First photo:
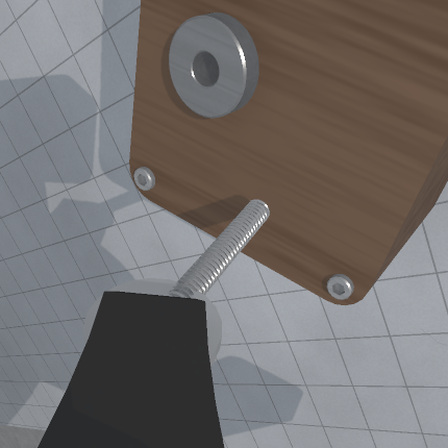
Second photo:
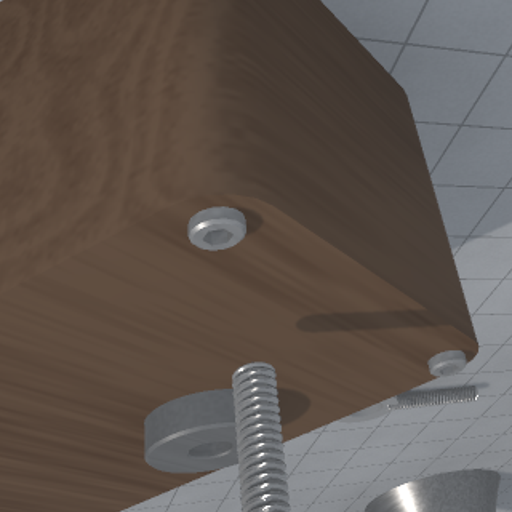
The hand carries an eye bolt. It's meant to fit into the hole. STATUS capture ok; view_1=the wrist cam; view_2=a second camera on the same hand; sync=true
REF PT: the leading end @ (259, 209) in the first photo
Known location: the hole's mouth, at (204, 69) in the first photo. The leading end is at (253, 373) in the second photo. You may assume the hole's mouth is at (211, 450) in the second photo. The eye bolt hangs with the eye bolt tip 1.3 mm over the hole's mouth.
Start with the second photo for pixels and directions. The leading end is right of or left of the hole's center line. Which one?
Right
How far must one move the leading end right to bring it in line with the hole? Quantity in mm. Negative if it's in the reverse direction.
-5.8
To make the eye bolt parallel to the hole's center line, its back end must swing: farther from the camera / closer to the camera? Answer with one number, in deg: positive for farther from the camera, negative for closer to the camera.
8.2
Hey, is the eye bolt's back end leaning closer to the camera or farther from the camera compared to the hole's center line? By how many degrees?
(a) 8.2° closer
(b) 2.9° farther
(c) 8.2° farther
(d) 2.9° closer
a
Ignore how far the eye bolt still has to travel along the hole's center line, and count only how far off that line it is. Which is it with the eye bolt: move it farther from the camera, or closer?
Move it farther from the camera, 26.8 mm.
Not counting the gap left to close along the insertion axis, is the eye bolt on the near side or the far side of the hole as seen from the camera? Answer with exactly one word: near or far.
near
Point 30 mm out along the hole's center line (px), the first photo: (86, 108)
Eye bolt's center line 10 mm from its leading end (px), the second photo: (261, 460)
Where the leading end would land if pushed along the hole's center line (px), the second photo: (252, 362)
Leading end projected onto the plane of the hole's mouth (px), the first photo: (262, 207)
